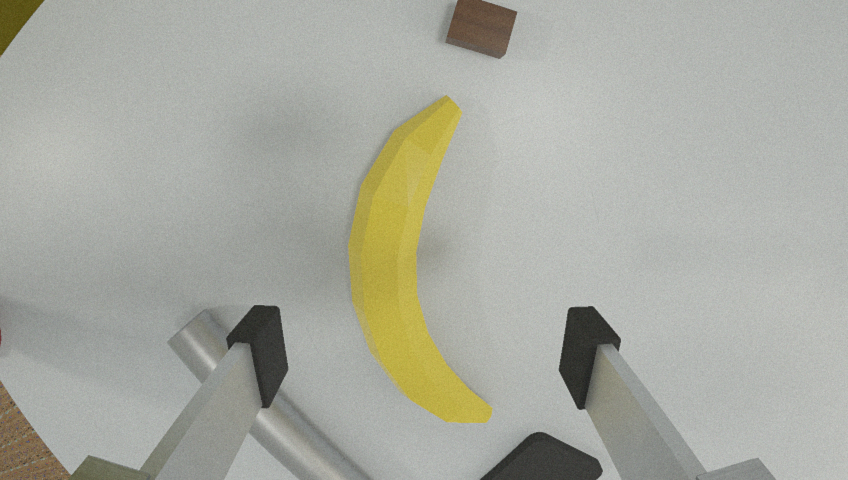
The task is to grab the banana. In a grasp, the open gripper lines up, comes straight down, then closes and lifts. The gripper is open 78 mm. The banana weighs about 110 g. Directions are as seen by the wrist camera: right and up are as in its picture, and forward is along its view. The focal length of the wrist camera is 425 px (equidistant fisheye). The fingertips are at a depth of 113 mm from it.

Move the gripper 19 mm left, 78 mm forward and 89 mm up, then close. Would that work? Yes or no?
No

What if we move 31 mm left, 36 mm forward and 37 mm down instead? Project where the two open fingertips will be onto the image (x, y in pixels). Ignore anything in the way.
(246, 405) and (446, 416)
